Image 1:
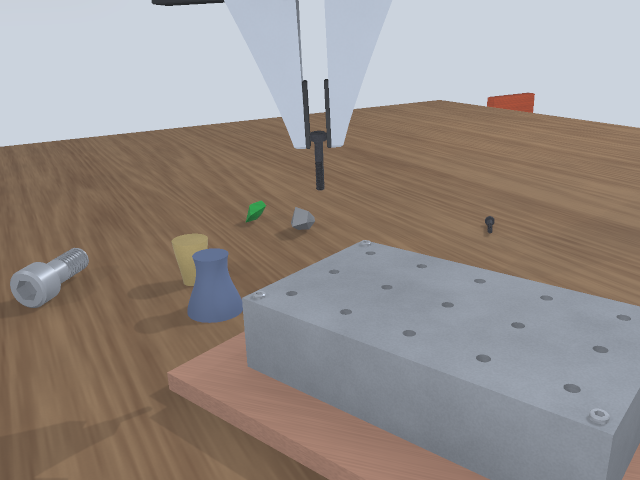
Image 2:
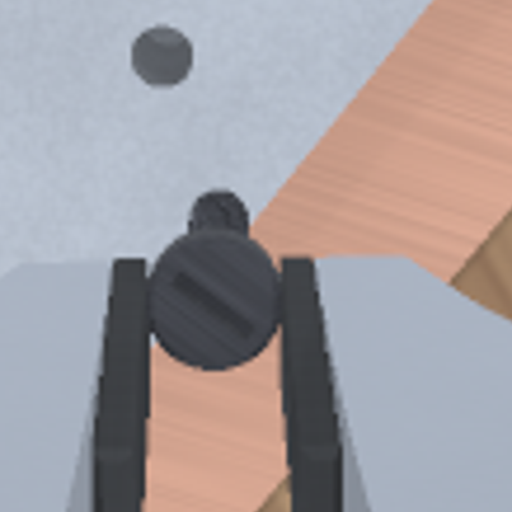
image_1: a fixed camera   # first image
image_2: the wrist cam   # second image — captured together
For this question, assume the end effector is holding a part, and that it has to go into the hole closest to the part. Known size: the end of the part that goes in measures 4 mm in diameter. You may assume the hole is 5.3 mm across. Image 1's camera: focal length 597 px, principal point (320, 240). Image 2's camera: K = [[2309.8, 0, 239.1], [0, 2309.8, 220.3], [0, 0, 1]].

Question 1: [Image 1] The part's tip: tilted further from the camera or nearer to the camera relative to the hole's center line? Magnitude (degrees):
Further, 6°

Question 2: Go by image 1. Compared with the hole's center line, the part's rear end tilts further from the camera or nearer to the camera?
Nearer

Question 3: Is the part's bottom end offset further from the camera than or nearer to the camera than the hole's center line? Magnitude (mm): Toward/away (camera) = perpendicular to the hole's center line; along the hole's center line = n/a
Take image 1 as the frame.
Further, 1.7 mm

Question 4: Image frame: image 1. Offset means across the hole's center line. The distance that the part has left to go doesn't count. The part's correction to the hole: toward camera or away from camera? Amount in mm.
Toward camera, 1.7 mm.
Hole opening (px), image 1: (334, 271)
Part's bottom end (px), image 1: (320, 189)
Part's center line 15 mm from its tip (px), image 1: (319, 158)
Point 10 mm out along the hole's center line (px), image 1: (333, 252)
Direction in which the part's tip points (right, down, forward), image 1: [0.04, 0.90, 0.44]
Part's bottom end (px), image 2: (219, 217)
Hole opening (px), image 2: (162, 57)
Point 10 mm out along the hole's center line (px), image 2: (156, 85)
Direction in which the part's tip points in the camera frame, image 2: [0.00, -0.18, 0.98]
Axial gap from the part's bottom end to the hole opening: 41.2 mm
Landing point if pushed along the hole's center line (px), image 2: (227, 75)
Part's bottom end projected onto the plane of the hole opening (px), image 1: (322, 270)
